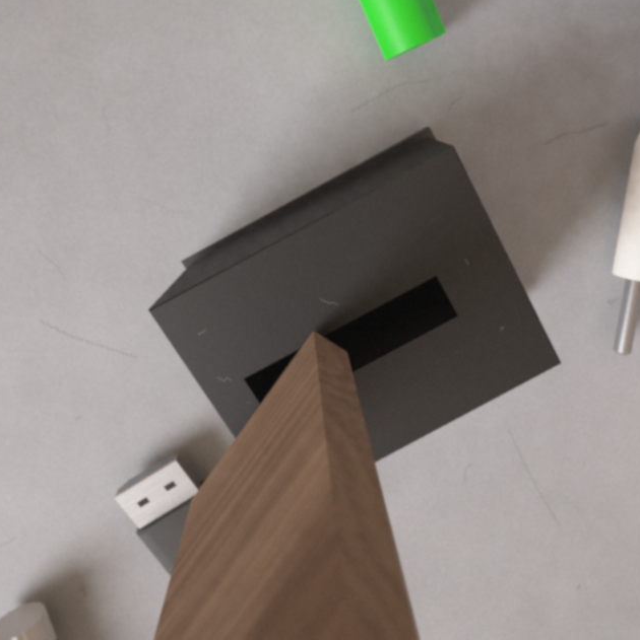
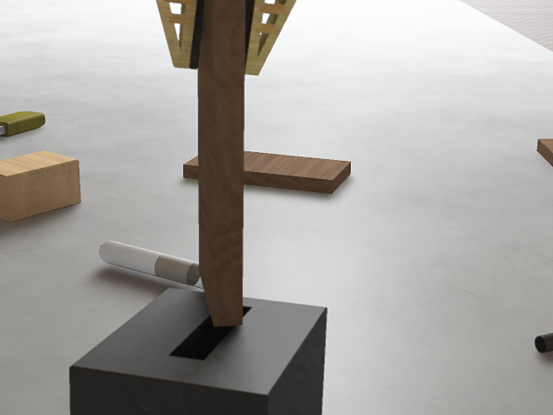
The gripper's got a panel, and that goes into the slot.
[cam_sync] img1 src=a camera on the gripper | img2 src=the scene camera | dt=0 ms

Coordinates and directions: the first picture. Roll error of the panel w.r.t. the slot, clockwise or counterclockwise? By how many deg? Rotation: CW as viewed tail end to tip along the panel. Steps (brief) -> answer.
Across its tip, its midline runs from (252, 415) to (286, 435)
Matched to the slot, that would run from (259, 409) to (279, 441)
So it's rolled about 26° counterclockwise
Answer: counterclockwise, 26°
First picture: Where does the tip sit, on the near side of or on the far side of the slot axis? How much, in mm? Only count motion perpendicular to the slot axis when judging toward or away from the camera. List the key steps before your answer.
The first picture: tip at (269, 425), slot at (351, 347)
The second picture: tip at (219, 296), slot at (213, 329)
Let g be the gap along the axis, d the offset away from the first picture's camera, and s the offset to the right in the first picture
s ≈ -12.1 mm
In the first picture it looks 11.6 mm out along the axis: 0.37 g + 0.92 d + 0.15 s = 11.6
In the second picture it looks 8.0 mm out along the axis: 0.93 g + 0.28 d - 0.22 s = 8.0
Solving: g = 1.5 mm, d = 14.0 mm
Answer: far side, 14.0 mm
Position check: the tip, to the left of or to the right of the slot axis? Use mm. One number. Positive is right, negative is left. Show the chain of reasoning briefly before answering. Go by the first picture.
Tip at (269, 425), slot at (351, 347)
Gap along the axis ≈ 1.5 mm
Pushed straight in, it lands at (270, 420)
Its miss has a component of 74.2 px left
Scale that way ≈ 6.14 px/mm
Offset = 74.2 / 6.14 = 12.1 mm
Answer: -12.1
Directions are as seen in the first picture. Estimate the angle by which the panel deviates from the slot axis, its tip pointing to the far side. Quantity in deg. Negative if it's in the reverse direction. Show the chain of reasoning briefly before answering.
If it were straight, the panel would be seen about 28° from end-on
It's seen about 25° from end-on
Its tail end leans 28 - 25 = 3° to the near side, so its tip points to the far side
Answer: +3
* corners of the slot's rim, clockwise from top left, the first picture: (243, 378), (436, 275), (458, 316), (268, 417)
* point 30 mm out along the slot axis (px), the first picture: (357, 440)
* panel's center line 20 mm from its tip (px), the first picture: (264, 492)
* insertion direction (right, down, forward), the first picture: [-0.11, -0.22, 0.97]
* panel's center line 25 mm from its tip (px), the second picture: (219, 199)
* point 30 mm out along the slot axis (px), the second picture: (216, 200)
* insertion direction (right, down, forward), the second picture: [-0.04, 0.97, 0.23]
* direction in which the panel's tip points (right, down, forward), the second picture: [-0.02, 0.95, 0.31]
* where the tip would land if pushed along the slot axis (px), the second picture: (219, 302)
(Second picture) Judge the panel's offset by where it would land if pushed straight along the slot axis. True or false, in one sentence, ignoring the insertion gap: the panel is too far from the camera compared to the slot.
True, it is too far from the camera.
